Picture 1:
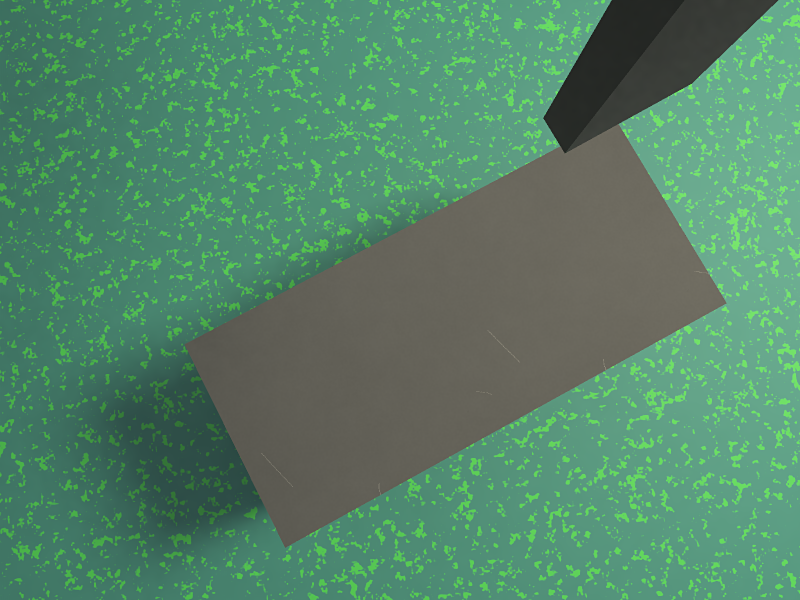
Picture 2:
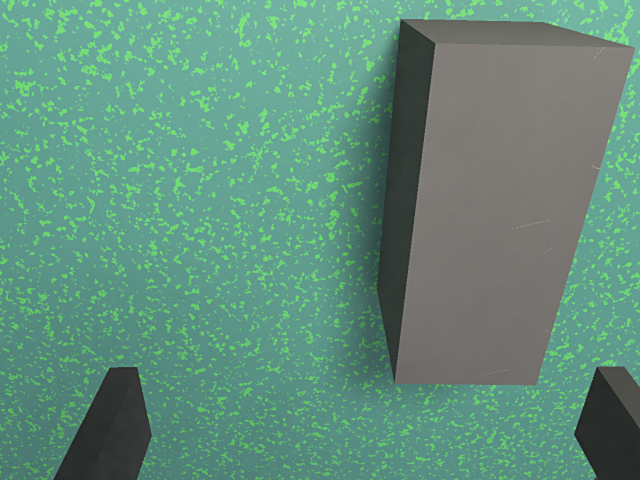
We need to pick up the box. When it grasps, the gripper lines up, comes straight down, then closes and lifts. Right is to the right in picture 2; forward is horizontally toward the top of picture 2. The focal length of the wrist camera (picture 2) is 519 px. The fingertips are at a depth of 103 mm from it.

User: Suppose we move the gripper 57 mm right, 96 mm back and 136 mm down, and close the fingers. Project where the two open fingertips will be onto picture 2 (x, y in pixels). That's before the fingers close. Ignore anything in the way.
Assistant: (362, 338) and (528, 338)

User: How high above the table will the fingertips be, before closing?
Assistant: 37 mm

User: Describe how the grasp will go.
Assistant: It's held firmly, and lifts cleanly.

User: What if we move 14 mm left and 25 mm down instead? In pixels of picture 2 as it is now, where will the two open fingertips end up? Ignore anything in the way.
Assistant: (119, 320) and (477, 319)
